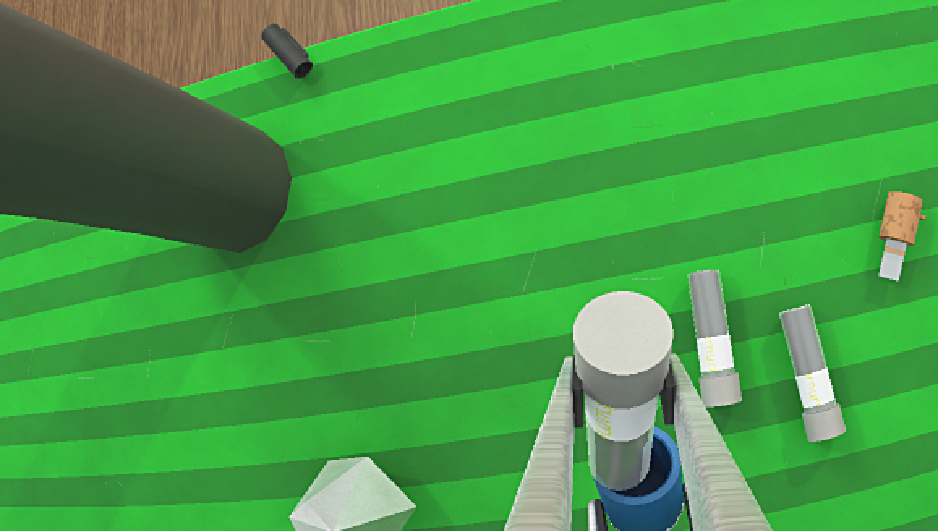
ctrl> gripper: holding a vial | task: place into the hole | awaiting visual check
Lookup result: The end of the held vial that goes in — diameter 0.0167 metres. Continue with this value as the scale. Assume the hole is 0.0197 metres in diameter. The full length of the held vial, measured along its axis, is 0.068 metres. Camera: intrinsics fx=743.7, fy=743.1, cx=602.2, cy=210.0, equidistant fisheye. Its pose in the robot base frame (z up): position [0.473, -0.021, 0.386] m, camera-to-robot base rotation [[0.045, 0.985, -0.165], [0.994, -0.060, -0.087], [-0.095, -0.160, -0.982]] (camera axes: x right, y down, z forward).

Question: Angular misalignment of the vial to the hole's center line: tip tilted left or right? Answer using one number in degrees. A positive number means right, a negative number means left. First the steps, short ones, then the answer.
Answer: Tip at (619, 463)
50 mm back along its center line: (621, 375)
If it were straight, that would be at (596, 377)
The difference has a component of 25.4 px right
At about 4.57 px/mm, that's 25.4 / 4.57 = 5.6 mm
Its rear end leans asin(5.6 / 50) = 6° that way, so its tip points left
Answer: -6
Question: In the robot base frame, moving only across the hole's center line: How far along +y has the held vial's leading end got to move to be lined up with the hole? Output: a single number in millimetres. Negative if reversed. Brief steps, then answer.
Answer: Move right ≈ 4.5 mm, along [-0.18, 0.98, -0.10]
Move to the far side ≈ -0.5 mm, along [-0.82, -0.21, -0.53]
y: 4.5 × 0.98 + -0.5 × -0.21 = 4.5 mm
Answer: 4.5
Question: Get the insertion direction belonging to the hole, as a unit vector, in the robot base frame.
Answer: [0.54, 0.01, -0.84]
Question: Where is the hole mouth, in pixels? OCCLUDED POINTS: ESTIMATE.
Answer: (635, 463)
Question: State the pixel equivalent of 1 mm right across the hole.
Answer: 3.6
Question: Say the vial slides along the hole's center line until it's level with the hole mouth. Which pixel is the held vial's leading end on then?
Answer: (619, 465)
